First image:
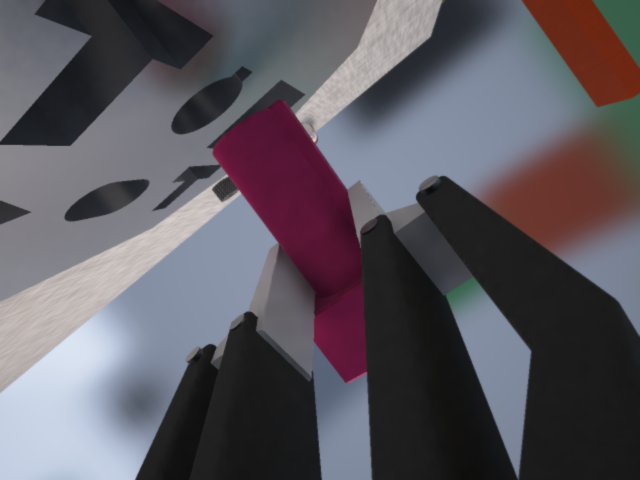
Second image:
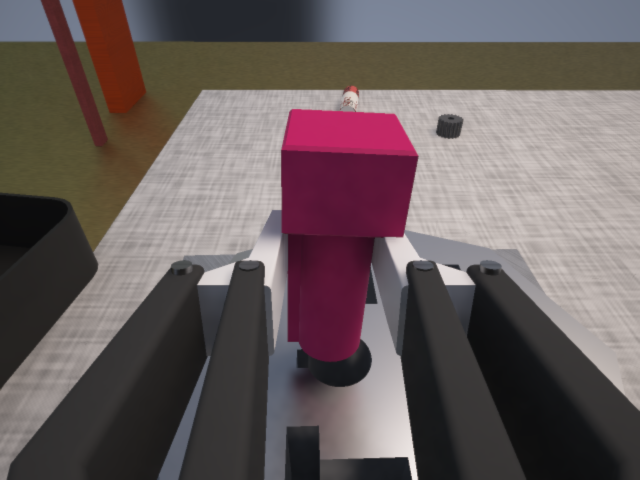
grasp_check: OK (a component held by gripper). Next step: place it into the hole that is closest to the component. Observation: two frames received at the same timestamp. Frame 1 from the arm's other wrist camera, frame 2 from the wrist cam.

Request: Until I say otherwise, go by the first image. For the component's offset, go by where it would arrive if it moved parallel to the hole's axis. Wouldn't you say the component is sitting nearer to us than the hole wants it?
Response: Yes

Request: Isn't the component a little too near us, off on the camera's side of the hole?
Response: Yes

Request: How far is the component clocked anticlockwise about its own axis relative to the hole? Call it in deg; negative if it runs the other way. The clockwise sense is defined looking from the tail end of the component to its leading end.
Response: -2

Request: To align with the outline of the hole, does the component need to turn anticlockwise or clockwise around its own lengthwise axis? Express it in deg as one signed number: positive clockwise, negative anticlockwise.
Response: -2

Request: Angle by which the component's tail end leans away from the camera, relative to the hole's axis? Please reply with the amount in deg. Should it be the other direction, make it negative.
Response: 6

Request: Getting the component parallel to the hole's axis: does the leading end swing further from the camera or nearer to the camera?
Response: Further

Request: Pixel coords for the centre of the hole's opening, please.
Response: (207, 106)

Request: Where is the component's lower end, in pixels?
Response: (241, 129)

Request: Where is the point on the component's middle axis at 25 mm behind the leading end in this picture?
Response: (288, 194)

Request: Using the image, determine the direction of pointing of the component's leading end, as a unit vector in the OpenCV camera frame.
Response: [-0.58, -0.80, -0.16]

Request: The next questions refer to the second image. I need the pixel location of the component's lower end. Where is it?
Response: (328, 339)

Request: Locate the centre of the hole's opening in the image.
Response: (338, 357)

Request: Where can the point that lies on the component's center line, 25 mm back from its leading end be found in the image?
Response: (332, 290)

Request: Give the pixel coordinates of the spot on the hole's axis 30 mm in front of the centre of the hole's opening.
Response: (341, 308)

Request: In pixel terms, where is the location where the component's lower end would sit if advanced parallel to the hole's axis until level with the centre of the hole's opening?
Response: (328, 358)

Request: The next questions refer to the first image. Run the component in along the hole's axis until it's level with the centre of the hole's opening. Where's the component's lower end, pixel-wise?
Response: (217, 97)
